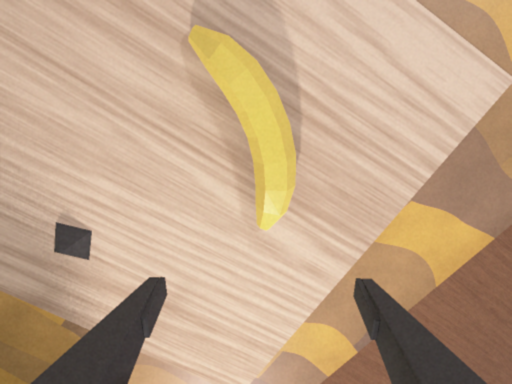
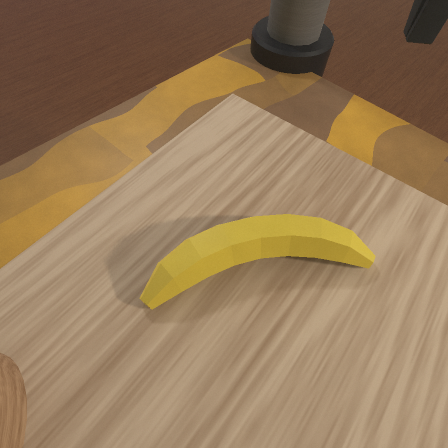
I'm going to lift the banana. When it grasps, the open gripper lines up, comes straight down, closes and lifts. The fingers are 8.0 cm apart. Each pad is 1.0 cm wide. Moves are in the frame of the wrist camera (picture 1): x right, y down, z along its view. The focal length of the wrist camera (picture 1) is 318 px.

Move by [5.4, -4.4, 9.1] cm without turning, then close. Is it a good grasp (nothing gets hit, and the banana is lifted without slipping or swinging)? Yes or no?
No

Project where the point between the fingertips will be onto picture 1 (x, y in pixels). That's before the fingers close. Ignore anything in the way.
[333, 187]

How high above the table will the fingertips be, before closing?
1.6 cm
